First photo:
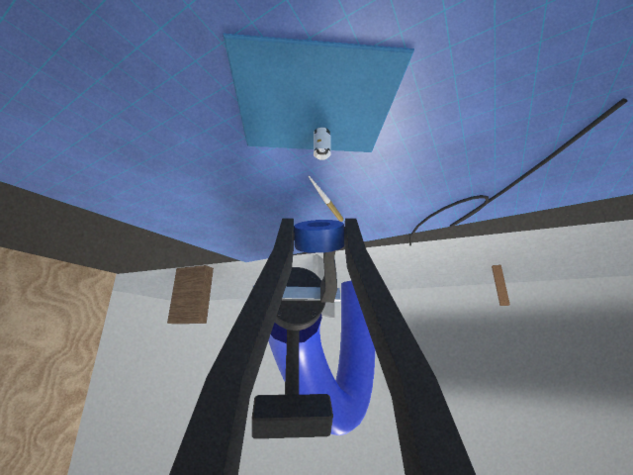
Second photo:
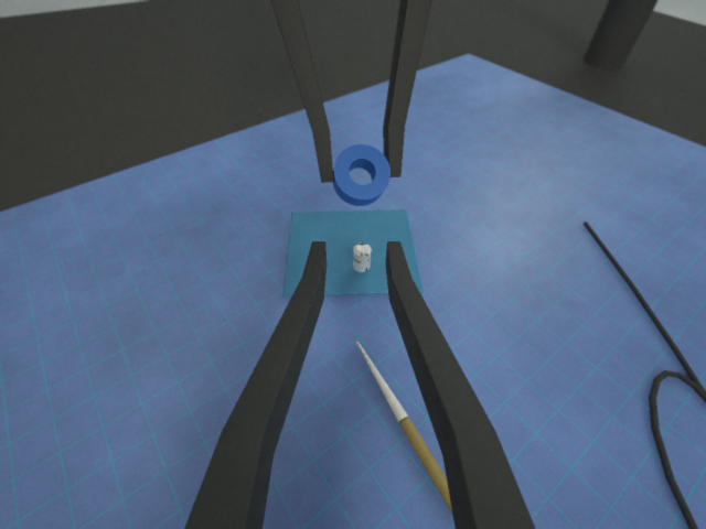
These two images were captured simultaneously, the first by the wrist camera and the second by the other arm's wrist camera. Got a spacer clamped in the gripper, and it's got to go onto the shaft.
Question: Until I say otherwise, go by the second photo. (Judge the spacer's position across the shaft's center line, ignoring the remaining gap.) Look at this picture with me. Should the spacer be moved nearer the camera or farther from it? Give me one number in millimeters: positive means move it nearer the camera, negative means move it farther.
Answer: +3.5 mm
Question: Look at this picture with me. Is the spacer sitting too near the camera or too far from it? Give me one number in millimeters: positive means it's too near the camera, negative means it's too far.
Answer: -3.5 mm
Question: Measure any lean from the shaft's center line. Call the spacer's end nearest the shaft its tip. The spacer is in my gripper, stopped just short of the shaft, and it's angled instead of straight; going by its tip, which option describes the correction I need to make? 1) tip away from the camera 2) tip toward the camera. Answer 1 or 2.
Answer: 2
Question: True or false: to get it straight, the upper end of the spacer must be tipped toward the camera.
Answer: False
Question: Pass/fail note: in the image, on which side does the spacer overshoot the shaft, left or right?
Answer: Left
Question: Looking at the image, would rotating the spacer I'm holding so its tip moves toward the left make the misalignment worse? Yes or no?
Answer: Yes
